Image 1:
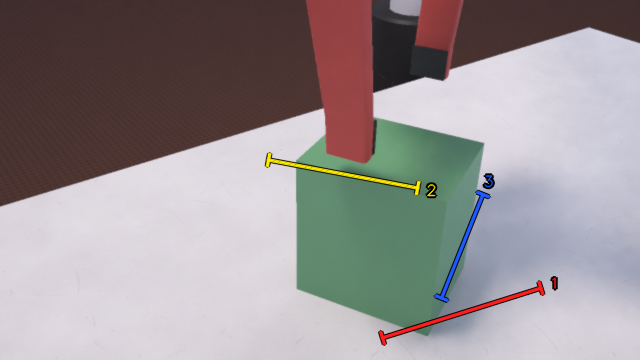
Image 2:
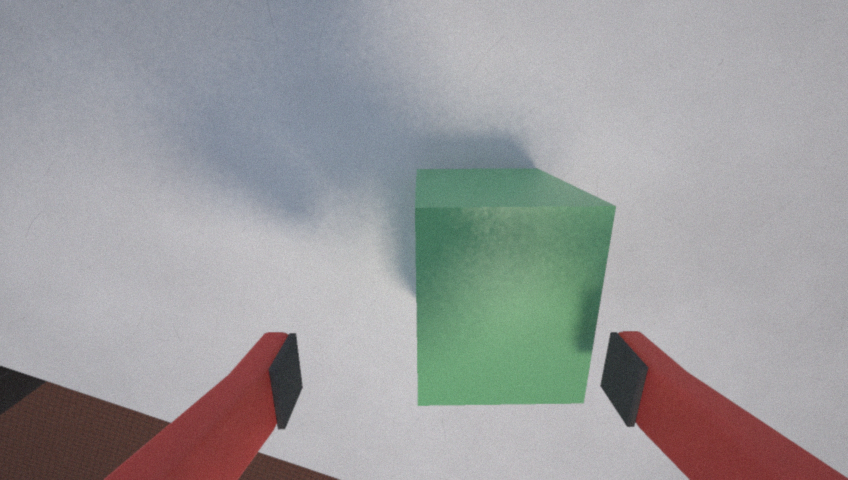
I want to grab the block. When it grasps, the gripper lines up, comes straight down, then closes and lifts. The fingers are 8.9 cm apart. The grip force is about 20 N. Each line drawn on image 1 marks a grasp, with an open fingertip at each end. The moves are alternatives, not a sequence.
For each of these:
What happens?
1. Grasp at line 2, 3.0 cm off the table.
The fingers miss it, and close on air.
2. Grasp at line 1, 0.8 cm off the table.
It slips out as the fingers close.
